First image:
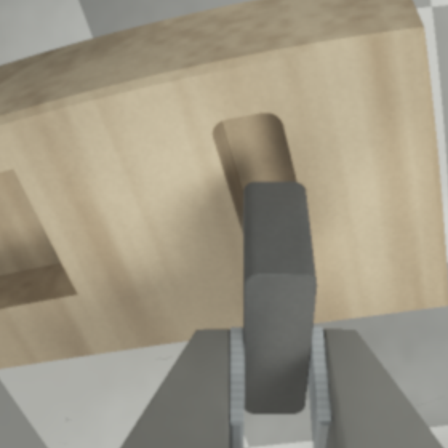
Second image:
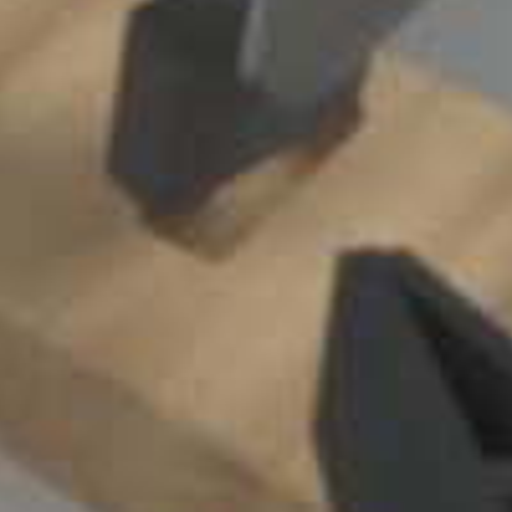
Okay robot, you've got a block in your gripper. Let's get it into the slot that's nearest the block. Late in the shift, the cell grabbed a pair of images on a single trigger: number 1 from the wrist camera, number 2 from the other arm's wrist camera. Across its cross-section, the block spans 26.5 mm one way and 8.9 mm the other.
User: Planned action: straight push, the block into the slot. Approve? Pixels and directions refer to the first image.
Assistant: Not yet. Swing the block's rear end 2° left, pivoting on its leading end. Turn it 14° counterclockwise, as seen from its rear end. Shift the block 1.4 mm left and 5.3 mm to the near side. Then guide it straight in.
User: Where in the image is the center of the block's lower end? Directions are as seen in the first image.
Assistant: (272, 253)
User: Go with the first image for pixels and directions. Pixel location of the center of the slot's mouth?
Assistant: (265, 193)
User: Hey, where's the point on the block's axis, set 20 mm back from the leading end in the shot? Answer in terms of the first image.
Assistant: (277, 349)
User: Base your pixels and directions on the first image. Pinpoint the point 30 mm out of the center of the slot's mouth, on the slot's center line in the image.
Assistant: (260, 330)
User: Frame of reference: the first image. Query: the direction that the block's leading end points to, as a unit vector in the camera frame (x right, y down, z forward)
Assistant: [0.00, -0.75, 0.66]
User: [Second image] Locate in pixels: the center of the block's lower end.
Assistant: (232, 136)
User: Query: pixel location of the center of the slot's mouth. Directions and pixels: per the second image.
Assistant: (254, 164)
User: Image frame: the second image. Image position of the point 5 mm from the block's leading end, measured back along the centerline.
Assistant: (240, 100)
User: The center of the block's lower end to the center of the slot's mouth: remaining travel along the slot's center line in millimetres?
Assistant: 8.4 mm
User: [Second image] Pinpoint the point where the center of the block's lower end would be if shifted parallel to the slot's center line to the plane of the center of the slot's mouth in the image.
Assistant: (223, 195)
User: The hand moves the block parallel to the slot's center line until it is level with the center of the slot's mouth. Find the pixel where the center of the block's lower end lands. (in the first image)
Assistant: (273, 220)
